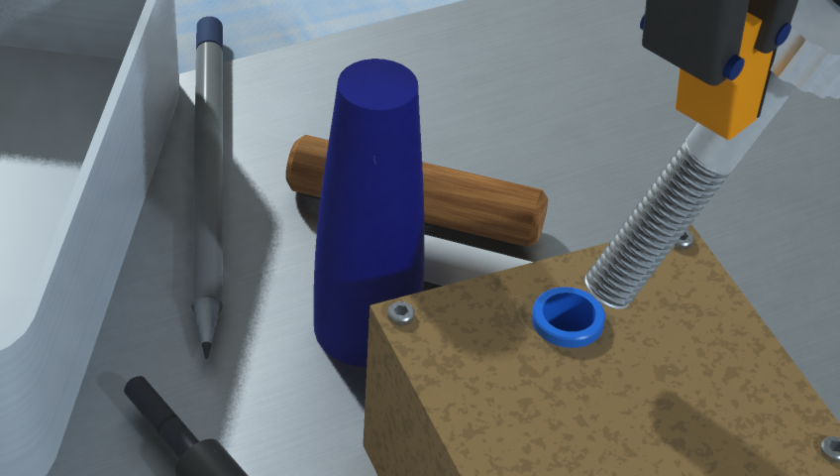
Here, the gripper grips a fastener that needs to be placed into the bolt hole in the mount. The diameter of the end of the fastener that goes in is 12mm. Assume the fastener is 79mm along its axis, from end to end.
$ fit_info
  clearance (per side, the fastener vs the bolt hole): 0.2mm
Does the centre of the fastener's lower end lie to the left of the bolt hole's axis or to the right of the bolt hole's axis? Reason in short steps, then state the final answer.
Bottom at [606, 291], bolt hole at [569, 312]
Gap along the axis ≈ 12.6 mm
Pushed straight in, it lands at [598, 330]
Its miss has a component of 32.4 px to the right
Scale that way ≈ 4.4 px/mm
Offset = 32.4 / 4.4 = 7.4 mm
Answer: Right
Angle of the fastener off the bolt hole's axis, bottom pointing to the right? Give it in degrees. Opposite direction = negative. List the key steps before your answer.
Bottom at [606, 291]
50 mm back along its center line: [731, 124]
If it were straight, that would be at [638, 119]
The difference has a component of 94.1 px to the right
At about 4.95 px/mm, that's 94.1 / 4.95 = 19.0 mm
Its back end leans asin(19.0 / 50) = 22° that way, so its bottom points to the left
Answer: -22
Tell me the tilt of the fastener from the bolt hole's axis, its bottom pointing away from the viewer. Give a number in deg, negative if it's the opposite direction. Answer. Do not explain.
-11
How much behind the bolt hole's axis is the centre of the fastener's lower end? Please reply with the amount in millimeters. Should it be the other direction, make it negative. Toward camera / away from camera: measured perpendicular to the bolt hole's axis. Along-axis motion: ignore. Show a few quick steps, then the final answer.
Bottom at [606, 291], bolt hole at [569, 312]
Gap along the axis ≈ 12.6 mm
Pushed straight in, it lands at [598, 330]
Its miss has a component of 12.3 px toward the viewer
Scale that way ≈ 3.17 px/mm
Offset = 12.3 / 3.17 = 3.9 mm
Answer: -3.9
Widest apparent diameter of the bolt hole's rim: 54 px
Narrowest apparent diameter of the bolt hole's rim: 38 px
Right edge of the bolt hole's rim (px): [595, 316]
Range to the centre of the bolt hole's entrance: 39.2 cm
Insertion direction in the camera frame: [-0.05, 0.71, 0.70]
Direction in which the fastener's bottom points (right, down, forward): [-0.46, 0.70, 0.54]
